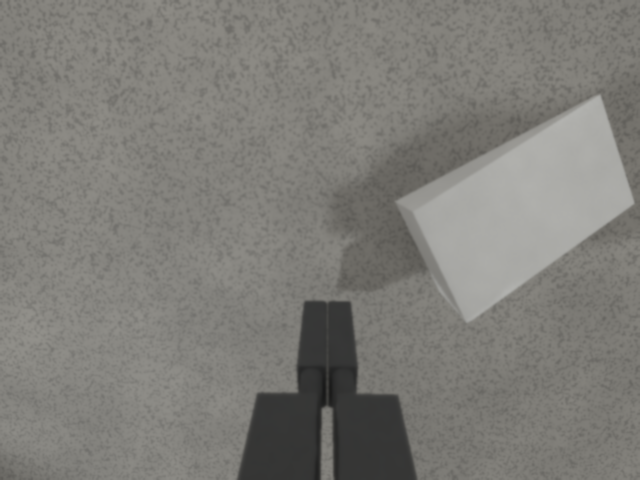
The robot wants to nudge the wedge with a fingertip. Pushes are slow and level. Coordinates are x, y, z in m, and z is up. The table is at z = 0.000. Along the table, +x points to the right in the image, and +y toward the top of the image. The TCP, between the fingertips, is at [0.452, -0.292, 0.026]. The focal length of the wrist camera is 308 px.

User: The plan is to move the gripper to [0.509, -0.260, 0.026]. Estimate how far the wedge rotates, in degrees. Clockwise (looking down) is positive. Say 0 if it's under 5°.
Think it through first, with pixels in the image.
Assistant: The push goes from [327, 320] to [469, 250].
In the image, it goes mostly right.
The center of mass is at [496, 219]. Projected to the push's height, it's at [516, 226].
The push's line passes through the center of mass.
Pushing right, through the center of mass, slides it with almost no turn.
Answer: 0
